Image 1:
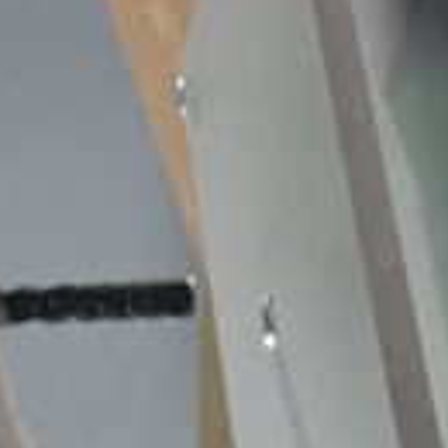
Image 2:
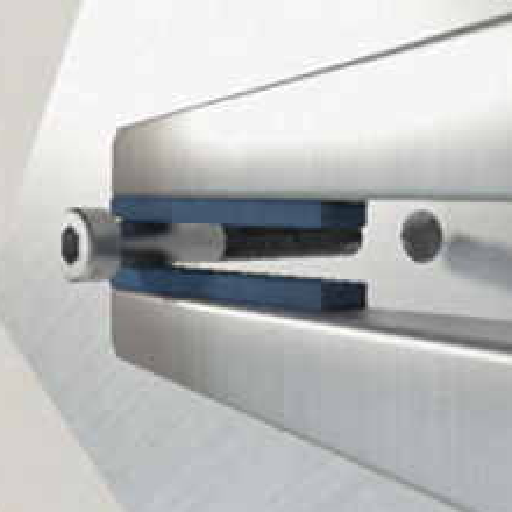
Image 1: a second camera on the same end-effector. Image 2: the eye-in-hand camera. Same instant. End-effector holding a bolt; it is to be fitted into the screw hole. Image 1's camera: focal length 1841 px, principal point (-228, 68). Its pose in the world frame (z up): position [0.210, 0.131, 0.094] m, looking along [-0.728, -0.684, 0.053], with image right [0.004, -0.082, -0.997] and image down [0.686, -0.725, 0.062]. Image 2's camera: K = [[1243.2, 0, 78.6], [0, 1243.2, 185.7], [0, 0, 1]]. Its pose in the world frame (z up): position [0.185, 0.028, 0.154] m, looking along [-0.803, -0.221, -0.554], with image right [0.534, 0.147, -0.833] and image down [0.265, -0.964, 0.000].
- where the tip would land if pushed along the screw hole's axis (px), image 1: (259, 294)

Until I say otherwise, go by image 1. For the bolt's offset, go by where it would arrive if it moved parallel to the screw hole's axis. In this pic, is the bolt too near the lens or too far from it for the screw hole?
Too far

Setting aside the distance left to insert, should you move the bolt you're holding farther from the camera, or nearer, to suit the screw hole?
Nearer
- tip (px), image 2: (349, 236)
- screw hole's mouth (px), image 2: (421, 236)

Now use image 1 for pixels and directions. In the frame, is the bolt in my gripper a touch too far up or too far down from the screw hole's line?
up
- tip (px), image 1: (193, 298)
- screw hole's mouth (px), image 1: (268, 318)
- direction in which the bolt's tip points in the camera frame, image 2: [0.85, 0.00, 0.53]
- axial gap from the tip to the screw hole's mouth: 5.8 mm
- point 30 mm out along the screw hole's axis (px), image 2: (172, 244)
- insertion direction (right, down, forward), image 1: [1.00, -0.06, -0.05]
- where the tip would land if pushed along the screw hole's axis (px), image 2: (392, 235)
